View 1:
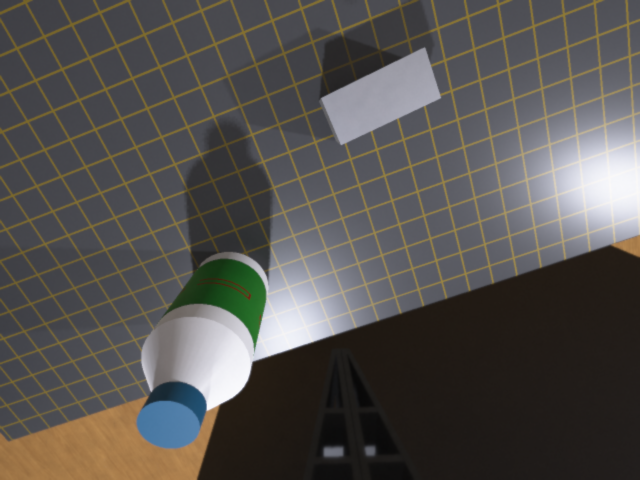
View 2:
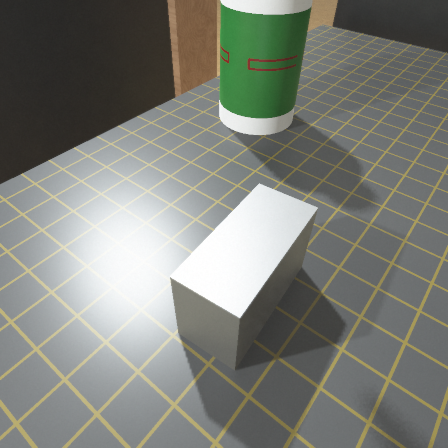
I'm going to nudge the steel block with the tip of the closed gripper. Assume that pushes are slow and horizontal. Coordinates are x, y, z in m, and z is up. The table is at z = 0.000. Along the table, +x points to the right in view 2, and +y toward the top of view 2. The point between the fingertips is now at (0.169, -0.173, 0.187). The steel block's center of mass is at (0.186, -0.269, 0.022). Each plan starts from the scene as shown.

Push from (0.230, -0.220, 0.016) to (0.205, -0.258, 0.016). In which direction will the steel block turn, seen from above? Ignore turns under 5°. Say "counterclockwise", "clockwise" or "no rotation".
clockwise

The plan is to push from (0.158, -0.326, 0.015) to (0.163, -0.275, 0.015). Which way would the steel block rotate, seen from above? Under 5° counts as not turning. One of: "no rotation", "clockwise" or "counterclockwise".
clockwise

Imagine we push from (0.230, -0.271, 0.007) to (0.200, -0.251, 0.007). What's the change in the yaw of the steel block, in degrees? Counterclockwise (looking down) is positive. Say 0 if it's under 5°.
36

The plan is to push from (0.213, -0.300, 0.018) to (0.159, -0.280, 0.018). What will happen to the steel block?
It slides, and turns clockwise by about 55° (seen from above).

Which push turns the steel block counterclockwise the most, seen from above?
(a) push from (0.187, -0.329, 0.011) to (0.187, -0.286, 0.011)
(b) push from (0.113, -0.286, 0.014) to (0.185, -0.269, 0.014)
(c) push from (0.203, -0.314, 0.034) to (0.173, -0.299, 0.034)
(b)

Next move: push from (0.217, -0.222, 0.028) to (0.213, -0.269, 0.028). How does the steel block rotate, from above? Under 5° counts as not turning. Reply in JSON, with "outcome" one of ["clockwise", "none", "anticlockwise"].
{"outcome": "clockwise"}
